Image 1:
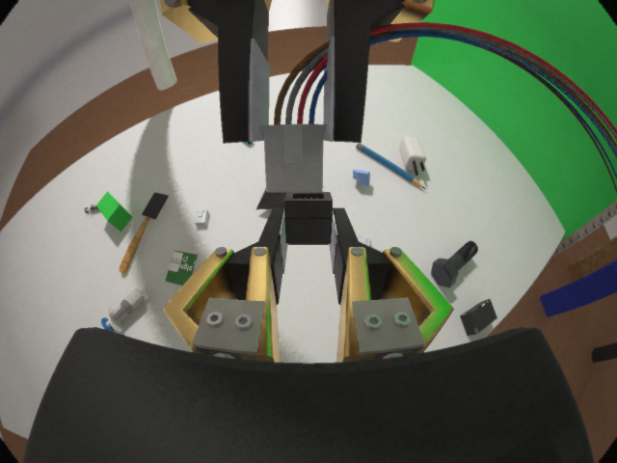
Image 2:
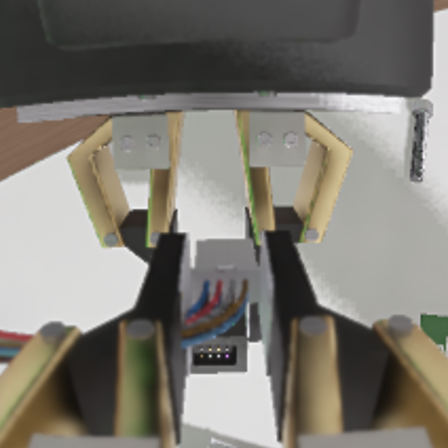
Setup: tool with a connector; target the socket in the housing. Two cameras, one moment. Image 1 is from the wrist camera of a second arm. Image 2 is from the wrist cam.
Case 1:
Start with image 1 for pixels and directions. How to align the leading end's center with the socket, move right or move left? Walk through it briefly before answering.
Leading end at (294, 188), socket at (308, 195)
Gap along the axis ≈ 16.0 mm
Pushed straight in, it lands at (296, 239)
Its miss has a component of 12.0 px left
Scale that way ≈ 2.49 px/mm
Offset = 12.0 / 2.49 = 4.8 mm
So: Right

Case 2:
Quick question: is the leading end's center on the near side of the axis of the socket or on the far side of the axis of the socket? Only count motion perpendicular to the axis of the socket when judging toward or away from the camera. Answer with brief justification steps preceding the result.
Image 1: leading end at (294, 188), socket at (308, 195)
Image 2: leading end at (224, 252), socket at (214, 355)
Let g be the gap along the axis, d the offset away from image 1's camera, and s the offset to the right in image 1
s ≈ -4.8 mm
In image 1 it looks 2.1 mm out along the axis: 0.96 g + 0.27 d + 0.01 s = 2.1
In image 2 it looks -27.3 mm out along the axis: 0.64 g + 0.77 d + 0.03 s = -27.3
Solving: g = 15.9 mm, d = -48.5 mm
So: Near side
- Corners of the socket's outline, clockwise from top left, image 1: (293, 193), (323, 193), (324, 198), (292, 198)
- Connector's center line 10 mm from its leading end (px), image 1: (294, 152)
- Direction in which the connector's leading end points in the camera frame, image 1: [0.00, 0.91, 0.42]
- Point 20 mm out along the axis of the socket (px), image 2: (214, 396)
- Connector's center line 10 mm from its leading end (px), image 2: (225, 271)
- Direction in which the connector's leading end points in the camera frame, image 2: [-0.02, -0.54, 0.84]
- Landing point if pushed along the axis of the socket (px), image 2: (223, 227)

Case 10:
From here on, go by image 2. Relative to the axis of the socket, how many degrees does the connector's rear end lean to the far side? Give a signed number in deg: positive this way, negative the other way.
0

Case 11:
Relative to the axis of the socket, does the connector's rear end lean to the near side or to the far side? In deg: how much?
0°

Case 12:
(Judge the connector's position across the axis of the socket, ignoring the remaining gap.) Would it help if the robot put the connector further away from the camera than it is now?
Yes

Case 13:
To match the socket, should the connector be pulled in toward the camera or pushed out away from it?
Pushed out
